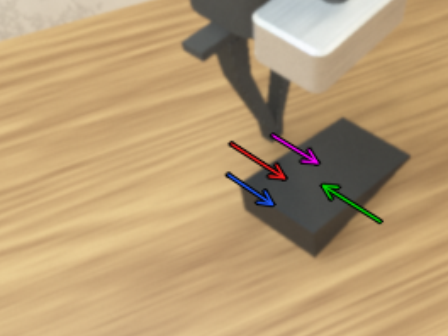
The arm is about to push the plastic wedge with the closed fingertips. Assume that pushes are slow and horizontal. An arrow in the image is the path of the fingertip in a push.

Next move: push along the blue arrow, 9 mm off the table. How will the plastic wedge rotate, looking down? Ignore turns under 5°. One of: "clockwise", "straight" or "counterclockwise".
counterclockwise
